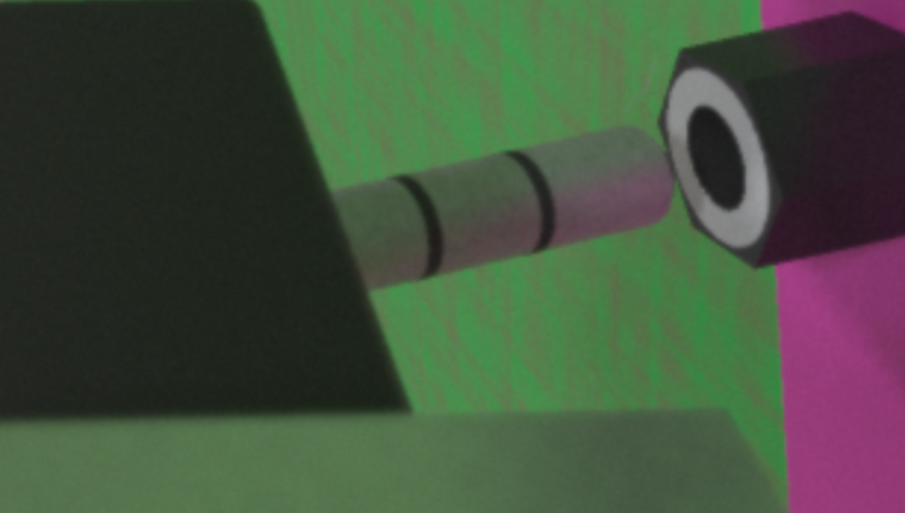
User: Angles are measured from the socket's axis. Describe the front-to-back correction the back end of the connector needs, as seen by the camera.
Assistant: Leaning away from the camera

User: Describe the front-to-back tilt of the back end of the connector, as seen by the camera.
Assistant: Leaning toward the camera
